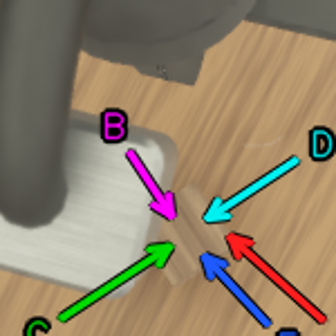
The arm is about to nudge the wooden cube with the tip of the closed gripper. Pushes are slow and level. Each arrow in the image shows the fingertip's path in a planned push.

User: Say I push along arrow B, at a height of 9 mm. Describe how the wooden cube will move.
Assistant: It slides along with almost no turn.

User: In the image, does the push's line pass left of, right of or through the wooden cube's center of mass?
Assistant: Through it

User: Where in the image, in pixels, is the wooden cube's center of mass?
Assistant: (185, 235)

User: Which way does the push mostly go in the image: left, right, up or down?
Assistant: down

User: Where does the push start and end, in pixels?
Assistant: From (130, 153) to (171, 215)
